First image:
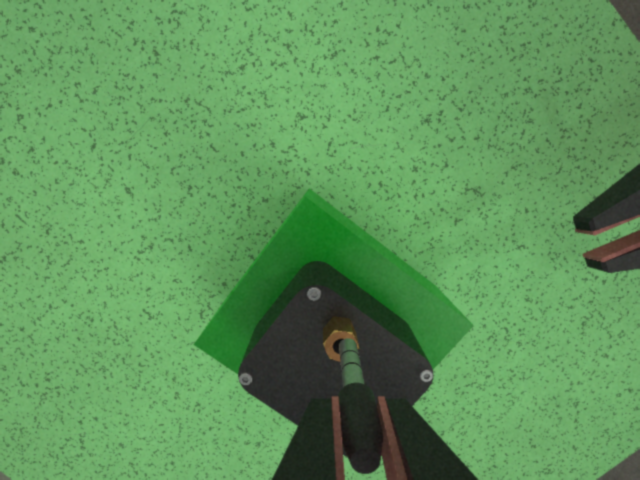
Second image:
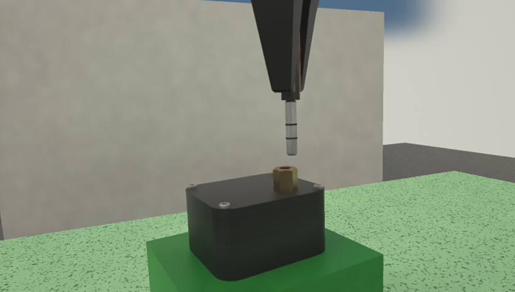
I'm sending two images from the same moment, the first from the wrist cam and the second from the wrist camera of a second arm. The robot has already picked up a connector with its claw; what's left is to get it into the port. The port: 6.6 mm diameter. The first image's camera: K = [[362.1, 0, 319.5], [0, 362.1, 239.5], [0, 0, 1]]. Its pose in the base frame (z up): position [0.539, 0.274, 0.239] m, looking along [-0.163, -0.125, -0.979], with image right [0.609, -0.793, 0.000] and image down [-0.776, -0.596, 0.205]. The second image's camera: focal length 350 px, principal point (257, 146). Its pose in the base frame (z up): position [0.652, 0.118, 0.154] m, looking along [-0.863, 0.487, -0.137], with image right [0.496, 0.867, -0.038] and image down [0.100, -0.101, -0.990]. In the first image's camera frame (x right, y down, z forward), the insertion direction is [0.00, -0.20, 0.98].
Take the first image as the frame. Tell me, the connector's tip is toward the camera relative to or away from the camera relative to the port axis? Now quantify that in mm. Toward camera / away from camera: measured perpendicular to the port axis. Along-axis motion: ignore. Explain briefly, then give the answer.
The first image: leading end at (347, 345), port at (341, 346)
The second image: leading end at (292, 154), port at (285, 168)
Let g be the gap along the axis, d the offset away from the first image's camera, and s the offset to the right in the first image
s ≈ 2.4 mm
In the first image it looks -0.2 mm out along the axis: 0.48 g + 0.88 d - 0.02 s = -0.2
In the second image it looks 7.1 mm out along the axis: 0.98 g + 0.04 d - 0.2 s = 7.1
Solving: g = 7.9 mm, d = -4.5 mm
Answer: toward, 4.5 mm
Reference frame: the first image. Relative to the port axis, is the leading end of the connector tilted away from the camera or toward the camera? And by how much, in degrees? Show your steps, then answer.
If it were straight, the connector would be seen about 28° from end-on
It's seen about 28° from end-on
Its back end leans 28 - 28 = 0°
Answer: 0°
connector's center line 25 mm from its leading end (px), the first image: (354, 388)
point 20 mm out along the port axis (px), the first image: (344, 376)
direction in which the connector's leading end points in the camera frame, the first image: [0.00, -0.20, 0.98]
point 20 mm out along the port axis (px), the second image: (284, 132)
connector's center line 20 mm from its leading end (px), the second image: (291, 118)
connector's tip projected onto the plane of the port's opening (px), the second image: (292, 169)
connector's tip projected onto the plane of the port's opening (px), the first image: (346, 334)
